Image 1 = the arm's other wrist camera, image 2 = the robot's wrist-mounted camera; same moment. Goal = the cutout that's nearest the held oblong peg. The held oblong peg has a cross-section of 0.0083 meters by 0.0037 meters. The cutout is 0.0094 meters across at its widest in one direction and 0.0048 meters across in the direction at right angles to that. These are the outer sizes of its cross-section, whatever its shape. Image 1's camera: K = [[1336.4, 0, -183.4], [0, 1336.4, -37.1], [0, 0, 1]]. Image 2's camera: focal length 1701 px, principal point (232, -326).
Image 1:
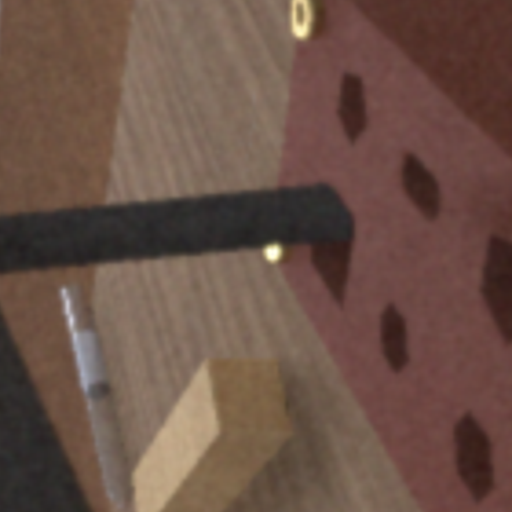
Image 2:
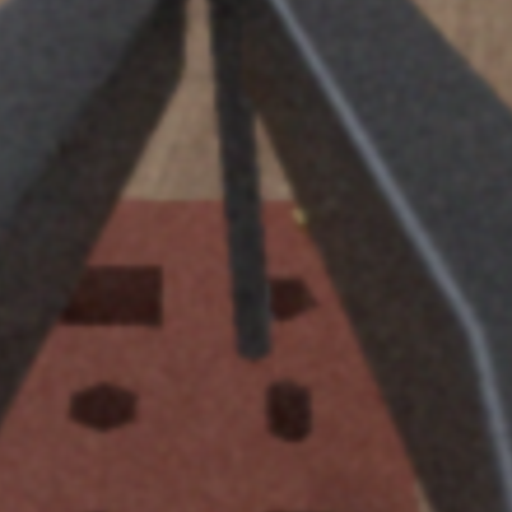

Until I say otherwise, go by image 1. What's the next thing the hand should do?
Swing the held oblong peg's rear end 5 deg up in the image and 3 deg toward the camera, pivoting on its tip. Shift the held oblong peg 2.5 mm up in the image and 3.2 mm toward the camera. Then push it straight in.
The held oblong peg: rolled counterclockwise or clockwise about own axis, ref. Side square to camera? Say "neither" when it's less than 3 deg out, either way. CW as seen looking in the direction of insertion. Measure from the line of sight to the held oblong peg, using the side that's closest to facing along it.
Clockwise
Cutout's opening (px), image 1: (419, 186)
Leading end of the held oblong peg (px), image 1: (342, 210)
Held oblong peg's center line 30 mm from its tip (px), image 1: (62, 237)
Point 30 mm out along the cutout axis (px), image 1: (134, 186)
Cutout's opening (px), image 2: (289, 409)
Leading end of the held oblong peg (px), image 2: (254, 339)
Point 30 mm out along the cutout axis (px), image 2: (302, 144)
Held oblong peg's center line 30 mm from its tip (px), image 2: (232, 72)
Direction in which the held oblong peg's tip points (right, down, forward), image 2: [0.08, 0.97, 0.25]
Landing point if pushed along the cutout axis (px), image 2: (251, 399)
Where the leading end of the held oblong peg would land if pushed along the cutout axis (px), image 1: (408, 210)
